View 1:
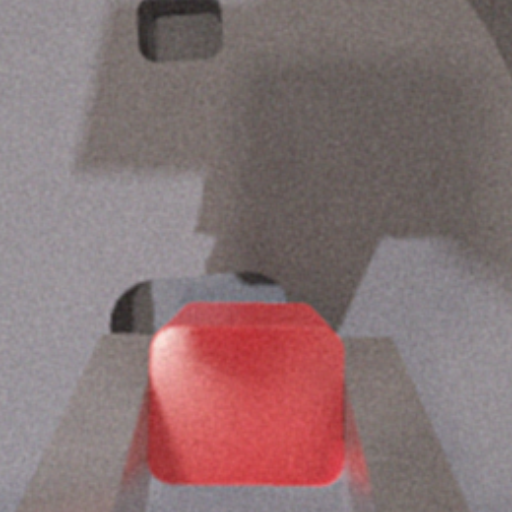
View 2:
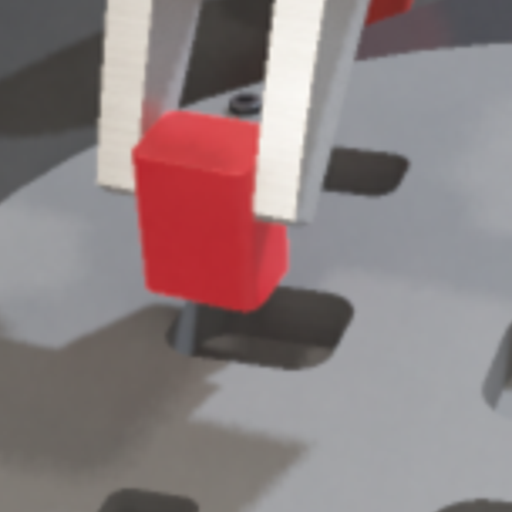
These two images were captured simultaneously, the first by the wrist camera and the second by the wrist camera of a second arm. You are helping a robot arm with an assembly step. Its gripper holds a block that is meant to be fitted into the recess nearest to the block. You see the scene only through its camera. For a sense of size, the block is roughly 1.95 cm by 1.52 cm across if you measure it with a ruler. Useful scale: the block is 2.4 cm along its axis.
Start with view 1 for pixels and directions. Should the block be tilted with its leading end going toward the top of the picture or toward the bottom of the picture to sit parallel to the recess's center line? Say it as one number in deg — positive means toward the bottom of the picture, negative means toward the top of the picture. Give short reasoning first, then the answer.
Leading end at [247, 358]
20 mm back along its center line: [246, 394]
If it were straight, that would be at [247, 397]
The difference has a component of 3.3 px toward the top of the picture
At about 9.87 px/mm, that's 3.3 / 9.87 = 0.3 mm
Its tail end leans asin(0.3 / 20) = 1° that way, so its leading end points toward the bottom of the picture
Answer: -1
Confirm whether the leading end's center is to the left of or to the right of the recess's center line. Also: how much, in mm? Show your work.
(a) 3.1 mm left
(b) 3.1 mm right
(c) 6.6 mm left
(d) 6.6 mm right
Leading end at [247, 358], recess at [203, 353]
Gap along the axis ≈ 7.6 mm
Pushed straight in, it lands at [247, 348]
Its miss has a component of 44.3 px to the right
Scale that way ≈ 6.69 px/mm
Offset = 44.3 / 6.69 = 6.6 mm
Answer: d
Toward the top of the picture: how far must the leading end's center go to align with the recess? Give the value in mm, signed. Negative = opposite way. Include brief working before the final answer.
Leading end at [247, 358], recess at [203, 353]
Gap along the axis ≈ 7.6 mm
Pushed straight in, it lands at [247, 348]
Its miss has a component of 5.2 px toward the top of the picture
Scale that way ≈ 6.92 px/mm
Offset = 5.2 / 6.92 = 0.8 mm
Answer: -0.8
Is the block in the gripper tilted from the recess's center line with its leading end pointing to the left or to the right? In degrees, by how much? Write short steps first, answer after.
Leading end at [247, 358]
20 mm back along its center line: [246, 394]
If it were straight, that would be at [247, 397]
The difference has a component of 0.3 px to the left
At about 9.44 px/mm, that's 0.3 / 9.44 = 0.0 mm
Its tail end leans asin(0.0 / 20) = 0° that way
Answer: 0 degrees
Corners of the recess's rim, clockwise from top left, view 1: [107, 283], [286, 268], [300, 425], [115, 443]
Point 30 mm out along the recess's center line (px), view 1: [181, 412]
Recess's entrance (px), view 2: [260, 323]
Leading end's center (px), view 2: [217, 277]
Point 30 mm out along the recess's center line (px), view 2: [250, 154]
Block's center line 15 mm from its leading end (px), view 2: [210, 194]
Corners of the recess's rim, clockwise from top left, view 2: [203, 274], [364, 297], [322, 375], [153, 350]
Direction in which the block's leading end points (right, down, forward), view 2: [0.02, 0.79, 0.61]
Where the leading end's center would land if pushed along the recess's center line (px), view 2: [220, 318]
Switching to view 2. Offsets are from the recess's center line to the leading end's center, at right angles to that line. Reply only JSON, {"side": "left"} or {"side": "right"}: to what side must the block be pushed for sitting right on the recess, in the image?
{"side": "right"}
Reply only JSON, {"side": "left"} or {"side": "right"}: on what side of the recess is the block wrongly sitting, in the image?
{"side": "left"}
